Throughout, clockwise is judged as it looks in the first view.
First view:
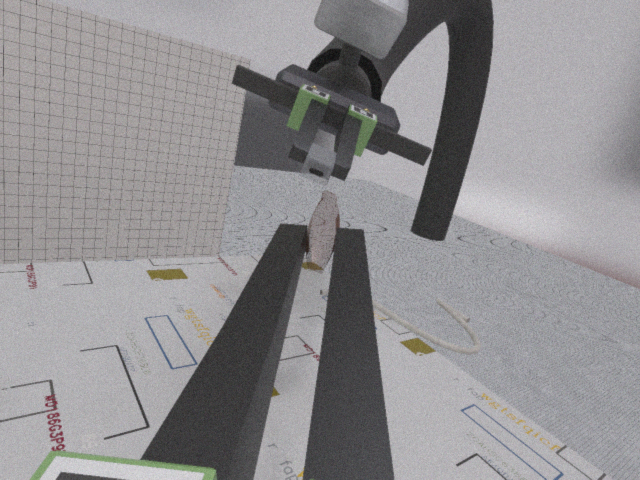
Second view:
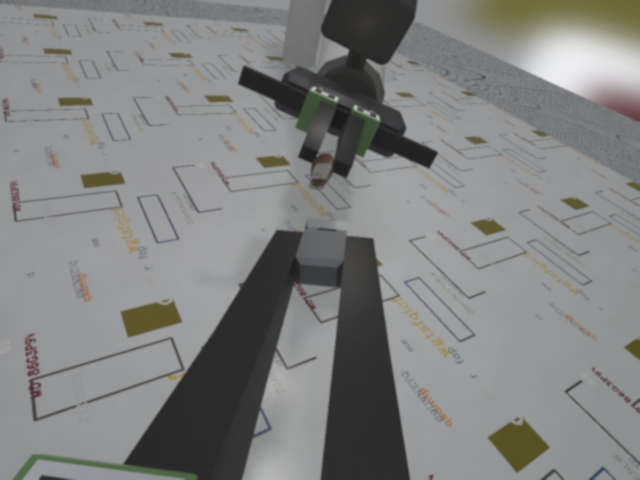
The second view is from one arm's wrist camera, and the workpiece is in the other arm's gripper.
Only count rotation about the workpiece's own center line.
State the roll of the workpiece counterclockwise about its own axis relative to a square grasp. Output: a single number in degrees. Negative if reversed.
-21
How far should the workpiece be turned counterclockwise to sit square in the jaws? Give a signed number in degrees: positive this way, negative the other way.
21
